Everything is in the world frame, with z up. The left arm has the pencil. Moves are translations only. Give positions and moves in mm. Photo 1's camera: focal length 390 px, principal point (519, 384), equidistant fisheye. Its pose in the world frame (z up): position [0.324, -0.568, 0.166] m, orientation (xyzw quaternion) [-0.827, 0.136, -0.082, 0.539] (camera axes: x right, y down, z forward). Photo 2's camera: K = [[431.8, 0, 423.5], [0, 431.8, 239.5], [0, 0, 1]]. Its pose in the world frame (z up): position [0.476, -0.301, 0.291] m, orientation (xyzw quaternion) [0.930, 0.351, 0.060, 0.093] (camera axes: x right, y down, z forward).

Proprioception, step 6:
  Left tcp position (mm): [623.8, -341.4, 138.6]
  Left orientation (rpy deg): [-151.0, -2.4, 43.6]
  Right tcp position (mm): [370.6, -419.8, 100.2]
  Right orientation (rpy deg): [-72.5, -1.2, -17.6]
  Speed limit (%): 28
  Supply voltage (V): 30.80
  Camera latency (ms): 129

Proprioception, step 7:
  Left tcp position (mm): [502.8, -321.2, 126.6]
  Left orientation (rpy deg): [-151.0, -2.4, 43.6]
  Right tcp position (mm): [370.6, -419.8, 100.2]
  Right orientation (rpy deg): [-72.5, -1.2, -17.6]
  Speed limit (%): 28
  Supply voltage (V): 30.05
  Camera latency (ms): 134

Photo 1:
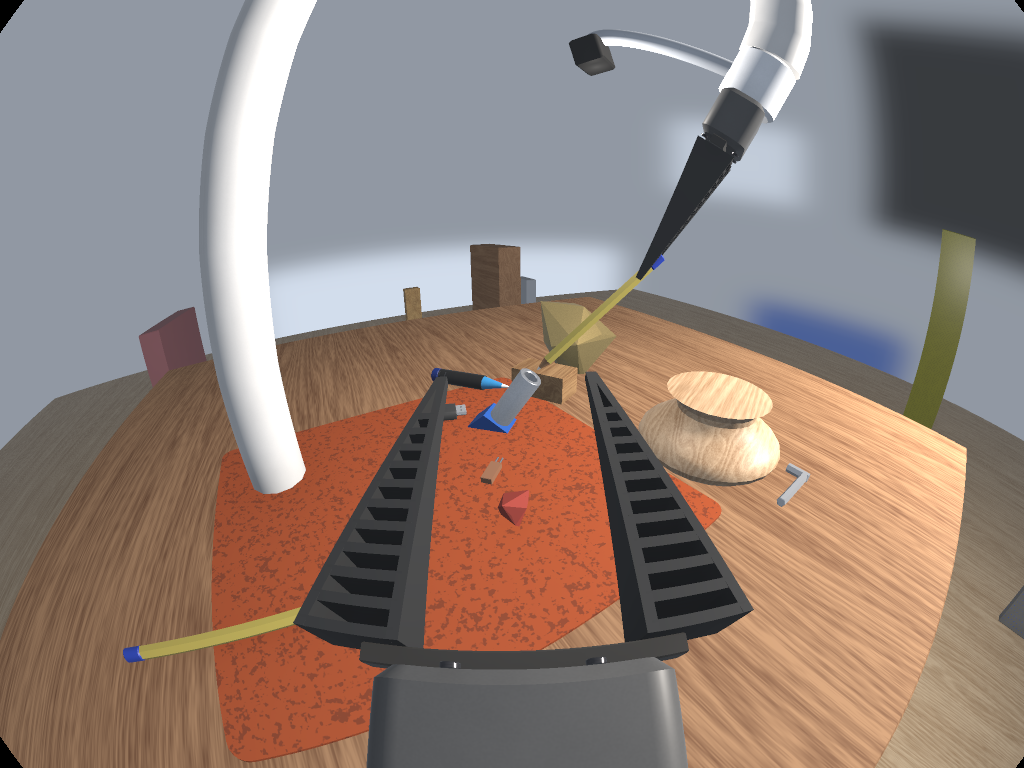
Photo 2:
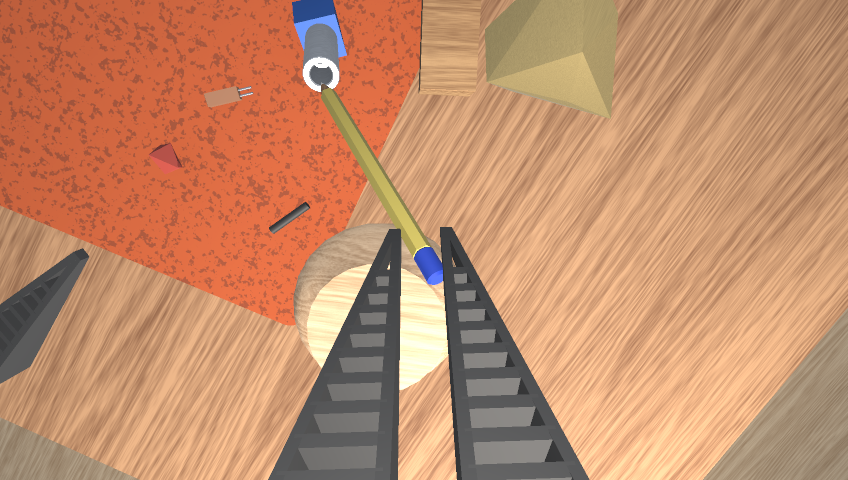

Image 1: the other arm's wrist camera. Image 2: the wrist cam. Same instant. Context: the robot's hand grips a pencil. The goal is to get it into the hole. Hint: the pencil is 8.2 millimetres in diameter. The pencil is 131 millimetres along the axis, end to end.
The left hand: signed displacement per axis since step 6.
[-121.0, 20.2, -12.0]
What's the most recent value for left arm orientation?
[-151.0, -2.4, 43.6]
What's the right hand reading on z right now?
100.2
